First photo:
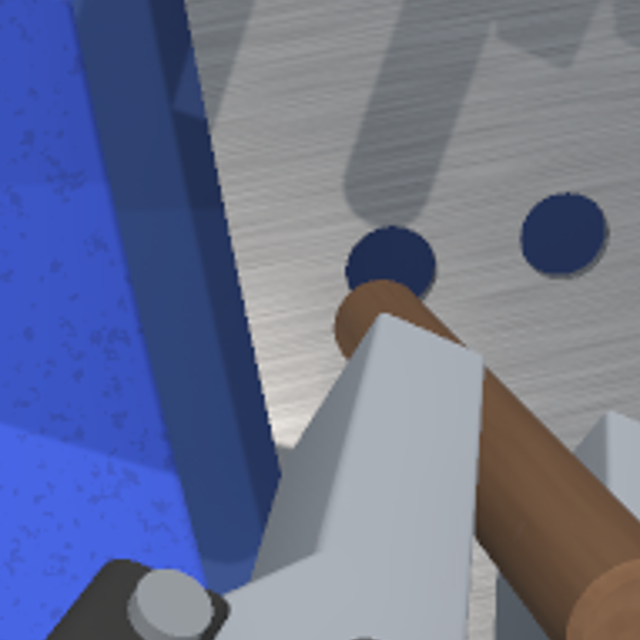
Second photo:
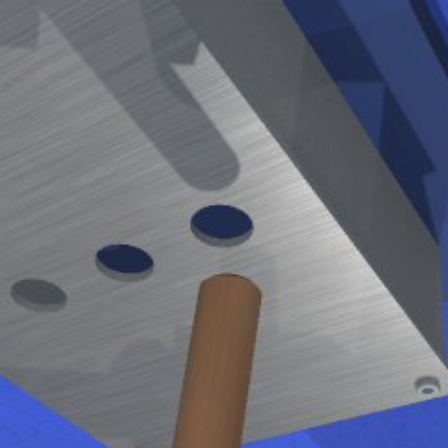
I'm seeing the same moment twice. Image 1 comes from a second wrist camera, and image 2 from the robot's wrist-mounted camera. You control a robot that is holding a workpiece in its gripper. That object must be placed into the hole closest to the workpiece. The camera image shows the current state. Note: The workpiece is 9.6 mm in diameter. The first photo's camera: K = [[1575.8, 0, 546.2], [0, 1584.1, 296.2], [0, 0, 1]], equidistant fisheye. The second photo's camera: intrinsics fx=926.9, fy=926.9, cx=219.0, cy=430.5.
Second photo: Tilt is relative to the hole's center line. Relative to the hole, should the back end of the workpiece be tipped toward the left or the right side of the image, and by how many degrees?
Toward the right side, 4.1 degrees

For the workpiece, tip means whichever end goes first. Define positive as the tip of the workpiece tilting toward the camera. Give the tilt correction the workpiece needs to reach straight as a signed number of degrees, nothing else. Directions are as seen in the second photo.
-7.2

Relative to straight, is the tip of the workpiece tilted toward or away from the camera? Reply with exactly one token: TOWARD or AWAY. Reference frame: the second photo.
TOWARD

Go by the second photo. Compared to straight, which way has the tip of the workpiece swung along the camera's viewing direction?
Toward the camera

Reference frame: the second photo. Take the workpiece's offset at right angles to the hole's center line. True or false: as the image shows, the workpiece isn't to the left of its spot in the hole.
True

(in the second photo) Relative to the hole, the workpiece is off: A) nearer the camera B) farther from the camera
A

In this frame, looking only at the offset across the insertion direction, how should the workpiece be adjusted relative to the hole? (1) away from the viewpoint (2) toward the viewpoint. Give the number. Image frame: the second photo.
1
